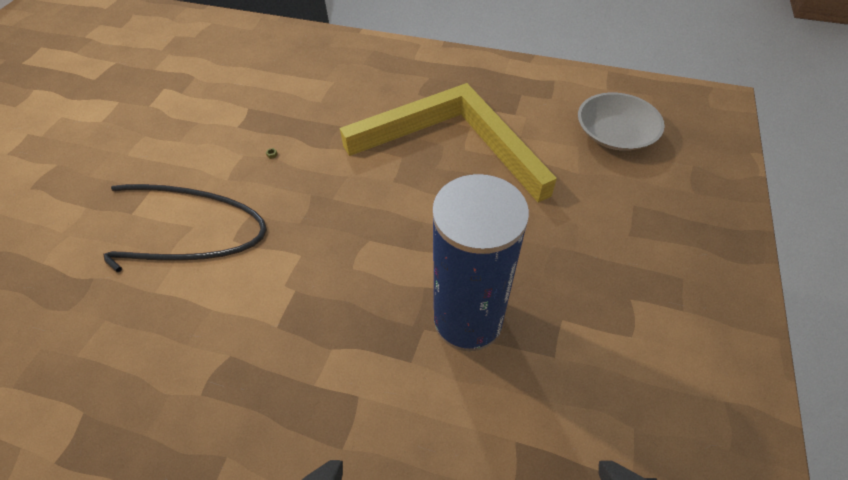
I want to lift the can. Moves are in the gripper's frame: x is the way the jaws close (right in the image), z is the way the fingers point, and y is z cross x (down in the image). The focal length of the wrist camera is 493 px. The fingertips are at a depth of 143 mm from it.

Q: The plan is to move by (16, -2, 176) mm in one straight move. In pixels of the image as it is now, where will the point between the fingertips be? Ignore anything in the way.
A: (475, 296)

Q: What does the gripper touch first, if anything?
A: Nothing

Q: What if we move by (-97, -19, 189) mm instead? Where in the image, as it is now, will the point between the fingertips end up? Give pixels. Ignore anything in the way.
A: (302, 266)
